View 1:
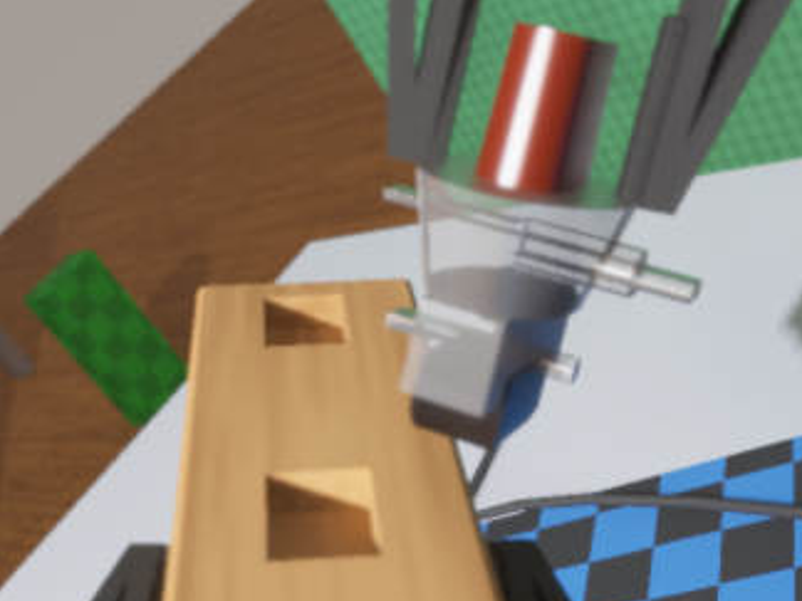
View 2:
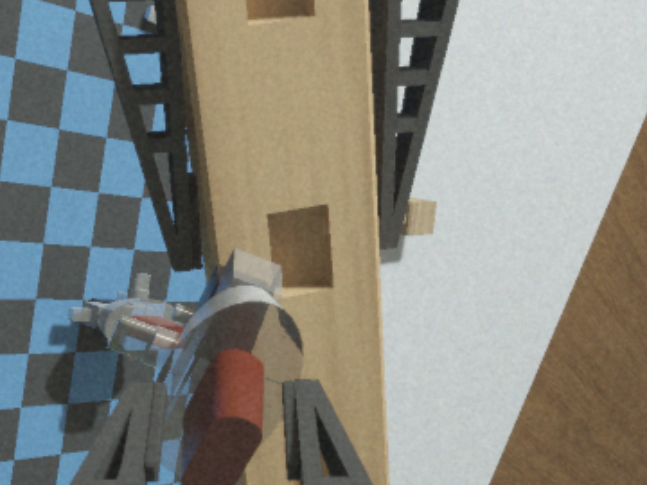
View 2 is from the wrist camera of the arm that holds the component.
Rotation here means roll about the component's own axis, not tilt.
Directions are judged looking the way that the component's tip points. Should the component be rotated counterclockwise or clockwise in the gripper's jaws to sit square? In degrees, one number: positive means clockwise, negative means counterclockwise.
-25
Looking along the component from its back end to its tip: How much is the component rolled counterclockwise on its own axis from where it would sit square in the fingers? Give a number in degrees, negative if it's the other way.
-25
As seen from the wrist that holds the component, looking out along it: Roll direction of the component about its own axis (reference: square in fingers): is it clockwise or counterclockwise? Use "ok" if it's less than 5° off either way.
clockwise
